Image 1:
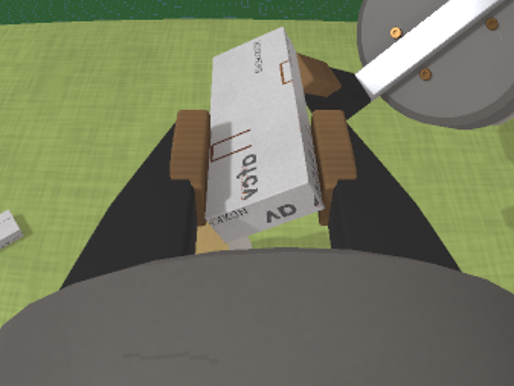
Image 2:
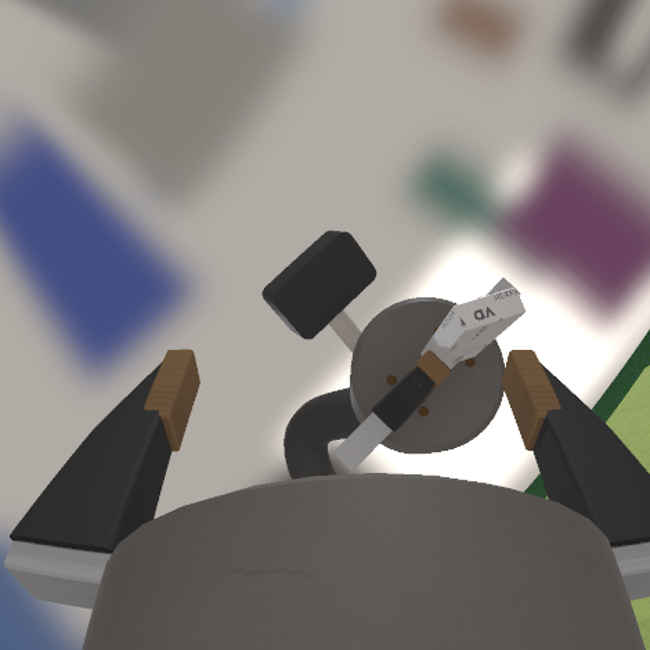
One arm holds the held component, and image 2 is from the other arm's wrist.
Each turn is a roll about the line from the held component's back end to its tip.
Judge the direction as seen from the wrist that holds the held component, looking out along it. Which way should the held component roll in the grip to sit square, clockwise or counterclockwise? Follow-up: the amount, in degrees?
clockwise, 26.7 degrees
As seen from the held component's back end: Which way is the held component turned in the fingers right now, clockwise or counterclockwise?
counterclockwise
